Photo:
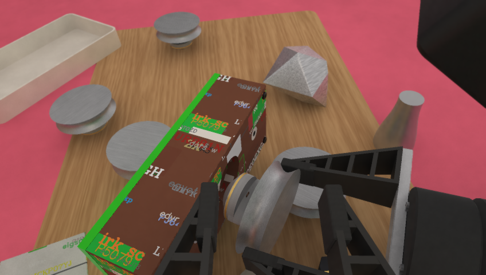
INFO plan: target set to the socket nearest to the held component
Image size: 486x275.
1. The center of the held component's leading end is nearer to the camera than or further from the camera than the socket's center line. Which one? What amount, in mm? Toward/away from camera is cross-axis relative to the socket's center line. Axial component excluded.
10.6 mm nearer
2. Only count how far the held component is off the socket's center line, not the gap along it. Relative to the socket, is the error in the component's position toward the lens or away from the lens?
Toward the lens
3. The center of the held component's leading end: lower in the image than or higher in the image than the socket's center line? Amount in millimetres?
8.4 mm lower
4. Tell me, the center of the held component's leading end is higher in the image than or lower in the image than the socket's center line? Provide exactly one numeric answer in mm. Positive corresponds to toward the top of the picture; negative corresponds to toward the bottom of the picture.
-8.4
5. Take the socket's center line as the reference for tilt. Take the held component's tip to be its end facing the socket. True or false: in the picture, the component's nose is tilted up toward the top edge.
True
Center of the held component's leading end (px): (229, 192)
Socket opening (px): (229, 178)
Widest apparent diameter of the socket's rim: 46 px
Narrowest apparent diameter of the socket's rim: 14 px
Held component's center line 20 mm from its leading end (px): (259, 205)
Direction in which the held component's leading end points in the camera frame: [-0.88, -0.33, 0.34]
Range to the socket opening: 21.3 cm
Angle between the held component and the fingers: 9 degrees
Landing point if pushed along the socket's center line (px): (220, 189)
